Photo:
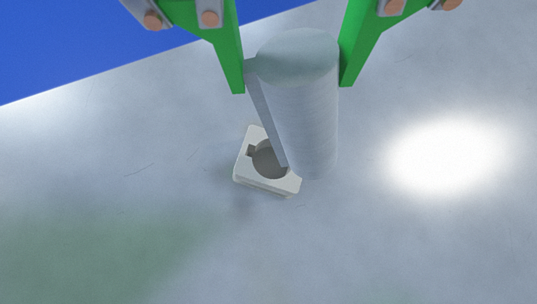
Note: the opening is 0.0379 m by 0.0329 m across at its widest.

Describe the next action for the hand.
Swing the held keyed peg's tail end 19 degrees right and 15 degrees down in the image, pivoting on its tip. Roll it 21 degrees clockwise, as seen from its tail end. Shift the held keyed peg 22 mm left and 6 mm up in the image. Then slide it straight in.

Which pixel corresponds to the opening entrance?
(273, 158)

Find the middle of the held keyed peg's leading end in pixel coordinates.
(312, 157)

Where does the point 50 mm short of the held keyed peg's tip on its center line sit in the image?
(303, 109)

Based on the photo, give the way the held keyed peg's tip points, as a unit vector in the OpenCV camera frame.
[0.24, 0.49, 0.84]

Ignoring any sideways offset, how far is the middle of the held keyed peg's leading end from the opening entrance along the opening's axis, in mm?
Unclear from nearly end-on: about 21 to 41 mm. A look from the side would help.

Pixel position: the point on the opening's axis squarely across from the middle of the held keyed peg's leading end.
(278, 147)

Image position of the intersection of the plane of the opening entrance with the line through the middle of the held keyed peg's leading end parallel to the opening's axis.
(301, 166)
